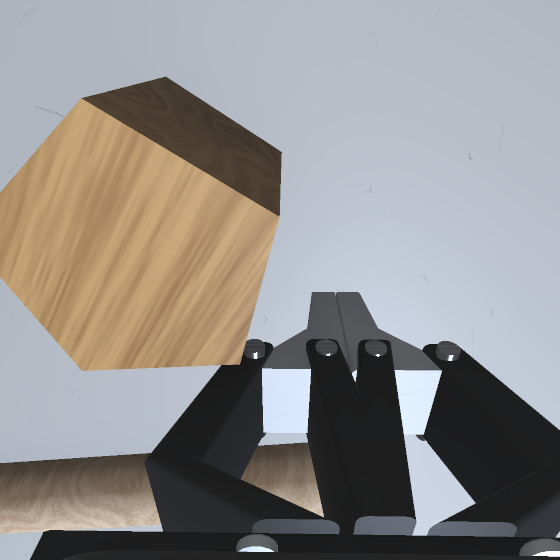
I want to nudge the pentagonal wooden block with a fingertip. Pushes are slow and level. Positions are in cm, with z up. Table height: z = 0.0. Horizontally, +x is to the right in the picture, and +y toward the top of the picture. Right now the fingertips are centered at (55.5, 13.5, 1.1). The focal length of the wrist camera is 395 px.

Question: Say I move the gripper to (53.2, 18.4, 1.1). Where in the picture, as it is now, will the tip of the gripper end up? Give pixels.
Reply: (243, 144)

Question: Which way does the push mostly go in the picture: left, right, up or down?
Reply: up

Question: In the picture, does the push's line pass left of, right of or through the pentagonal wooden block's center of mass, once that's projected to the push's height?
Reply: Right of it

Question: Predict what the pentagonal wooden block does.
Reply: It slides, and turns counterclockwise by about 45° (seen from above).
